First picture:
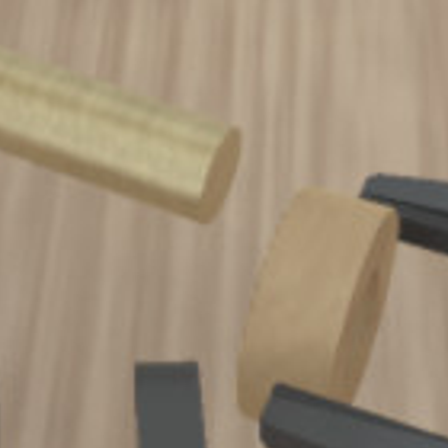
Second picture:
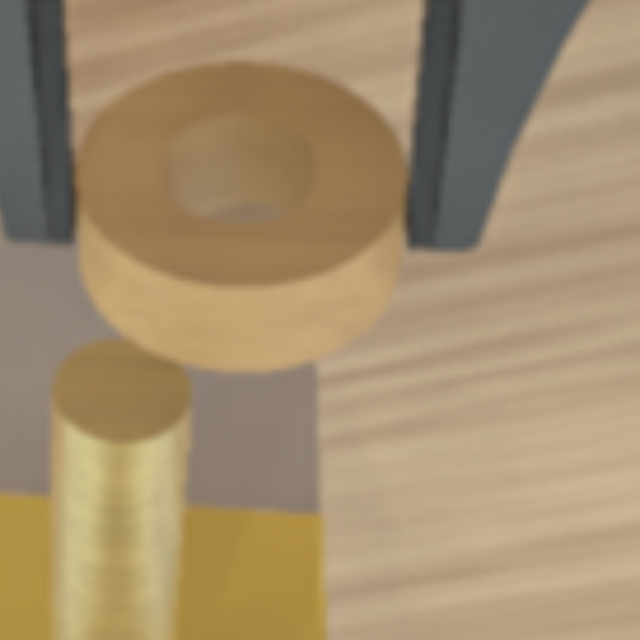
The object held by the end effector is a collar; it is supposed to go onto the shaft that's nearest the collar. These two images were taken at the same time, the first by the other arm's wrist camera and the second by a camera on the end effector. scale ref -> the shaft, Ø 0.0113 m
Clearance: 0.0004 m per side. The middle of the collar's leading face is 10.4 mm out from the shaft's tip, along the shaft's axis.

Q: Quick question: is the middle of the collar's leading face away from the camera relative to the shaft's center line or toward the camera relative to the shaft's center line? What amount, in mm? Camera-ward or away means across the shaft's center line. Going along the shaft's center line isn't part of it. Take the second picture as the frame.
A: away, 5.9 mm

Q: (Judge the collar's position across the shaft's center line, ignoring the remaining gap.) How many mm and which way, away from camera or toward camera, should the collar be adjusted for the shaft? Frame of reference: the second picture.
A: 5.9 mm toward the camera.

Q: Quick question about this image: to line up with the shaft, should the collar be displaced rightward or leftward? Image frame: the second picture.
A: It should be displaced leftward.

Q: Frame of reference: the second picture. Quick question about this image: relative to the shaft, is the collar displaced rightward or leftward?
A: It's displaced rightward.
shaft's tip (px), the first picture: [220, 176]
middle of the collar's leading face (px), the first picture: [276, 299]
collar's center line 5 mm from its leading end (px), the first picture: [321, 313]
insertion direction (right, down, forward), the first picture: [-0.89, -0.29, 0.34]
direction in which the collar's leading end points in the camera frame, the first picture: [-0.92, -0.24, 0.31]
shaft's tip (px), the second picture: [122, 389]
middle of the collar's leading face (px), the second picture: [238, 254]
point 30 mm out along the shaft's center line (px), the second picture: [133, 108]
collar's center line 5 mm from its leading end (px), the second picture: [239, 208]
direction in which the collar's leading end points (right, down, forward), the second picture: [0.07, 0.74, 0.67]
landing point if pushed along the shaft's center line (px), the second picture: [230, 343]
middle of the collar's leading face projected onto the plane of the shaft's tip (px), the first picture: [186, 266]
